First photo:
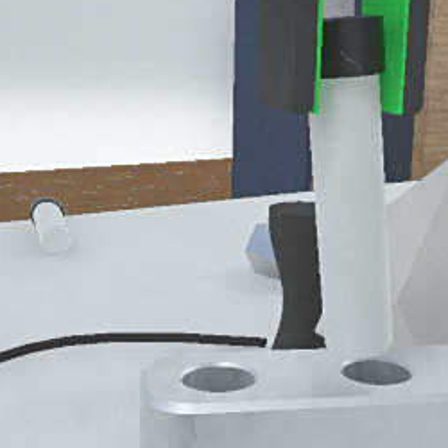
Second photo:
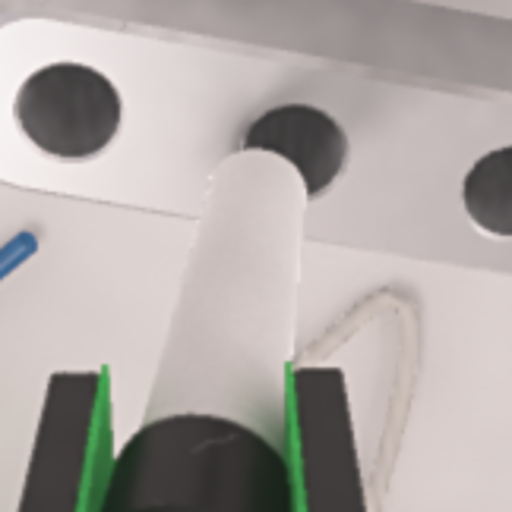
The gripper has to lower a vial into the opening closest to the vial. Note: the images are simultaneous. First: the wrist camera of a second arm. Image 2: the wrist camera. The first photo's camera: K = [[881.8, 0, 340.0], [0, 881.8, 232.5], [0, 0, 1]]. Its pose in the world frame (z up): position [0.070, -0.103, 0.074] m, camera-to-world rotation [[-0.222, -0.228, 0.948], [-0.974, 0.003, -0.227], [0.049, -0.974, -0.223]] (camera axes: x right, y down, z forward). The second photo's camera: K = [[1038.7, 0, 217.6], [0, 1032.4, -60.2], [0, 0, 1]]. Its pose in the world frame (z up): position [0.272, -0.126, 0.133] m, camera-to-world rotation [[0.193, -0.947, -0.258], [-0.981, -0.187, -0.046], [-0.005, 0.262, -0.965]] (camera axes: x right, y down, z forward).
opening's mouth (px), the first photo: (376, 370)
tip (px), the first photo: (359, 346)
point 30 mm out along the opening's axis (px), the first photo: (386, 208)
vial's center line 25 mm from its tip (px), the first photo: (350, 208)
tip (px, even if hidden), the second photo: (257, 190)
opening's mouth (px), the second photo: (294, 154)
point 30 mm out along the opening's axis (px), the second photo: (314, 295)
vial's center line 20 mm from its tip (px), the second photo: (240, 285)
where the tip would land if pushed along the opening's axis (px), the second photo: (256, 167)
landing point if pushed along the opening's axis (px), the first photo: (357, 376)

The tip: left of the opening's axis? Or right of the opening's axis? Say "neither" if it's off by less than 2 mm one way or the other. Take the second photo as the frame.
left

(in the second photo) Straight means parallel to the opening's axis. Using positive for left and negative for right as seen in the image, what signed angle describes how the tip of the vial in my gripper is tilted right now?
-7°

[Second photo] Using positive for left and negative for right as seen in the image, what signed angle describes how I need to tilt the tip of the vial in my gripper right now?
7°

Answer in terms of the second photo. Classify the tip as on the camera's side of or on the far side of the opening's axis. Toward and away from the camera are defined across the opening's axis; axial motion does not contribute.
far side

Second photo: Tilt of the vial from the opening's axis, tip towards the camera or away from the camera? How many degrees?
1° away
